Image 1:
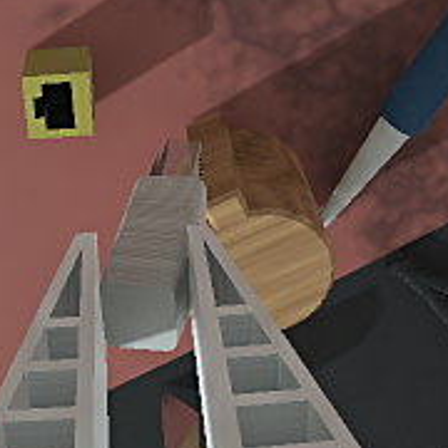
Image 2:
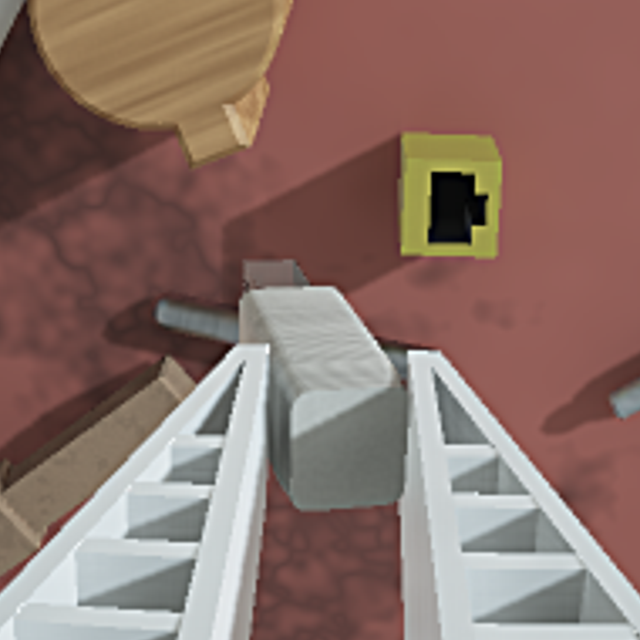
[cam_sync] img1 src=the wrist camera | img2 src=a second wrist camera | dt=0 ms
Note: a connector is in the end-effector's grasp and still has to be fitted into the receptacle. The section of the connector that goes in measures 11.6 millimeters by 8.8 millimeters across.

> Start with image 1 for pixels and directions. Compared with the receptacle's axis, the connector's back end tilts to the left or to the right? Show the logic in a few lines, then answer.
Tip at (185, 165)
30 mm back along its center line: (158, 254)
If it were straight, that would be at (199, 247)
The difference has a component of 40.8 px to the left
At about 5.87 px/mm, that's 40.8 / 5.87 = 7.0 mm
Its back end leans asin(7.0 / 30) = 13° that way, so its tip points to the right
=> Left
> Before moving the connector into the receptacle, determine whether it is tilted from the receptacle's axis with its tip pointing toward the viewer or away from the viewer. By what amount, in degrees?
Toward, 3 deg
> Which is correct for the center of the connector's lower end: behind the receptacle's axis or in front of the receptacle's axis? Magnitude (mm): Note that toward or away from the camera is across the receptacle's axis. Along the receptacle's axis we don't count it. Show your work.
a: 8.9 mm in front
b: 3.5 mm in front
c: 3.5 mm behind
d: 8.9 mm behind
Image 1: tip at (185, 165), receptacle at (58, 106)
Image 2: tip at (268, 302), receptacle at (451, 208)
Let g be the gap along the axis, d the offset away from image 1's camera, and s the offset to the right in image 1
s ≈ 26.7 mm
In image 1 it looks 9.1 mm out along the axis: 0.41 g + 0.9 d - 0.13 s = 9.1
In image 2 it looks 6.3 mm out along the axis: 0.3 g - 0.9 d - 0.31 s = 6.3
Solving: g = 38.2 mm, d = -3.5 mm
=> b
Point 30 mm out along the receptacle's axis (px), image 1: (52, 165)
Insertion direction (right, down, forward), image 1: [-0.06, -0.52, 0.85]
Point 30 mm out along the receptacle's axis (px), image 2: (466, 271)
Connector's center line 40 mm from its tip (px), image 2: (334, 421)
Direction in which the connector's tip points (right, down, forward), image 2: [-0.19, -0.26, 0.95]
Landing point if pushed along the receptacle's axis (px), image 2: (283, 216)
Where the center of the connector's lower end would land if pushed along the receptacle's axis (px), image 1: (172, 88)
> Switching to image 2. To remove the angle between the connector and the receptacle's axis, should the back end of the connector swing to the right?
No
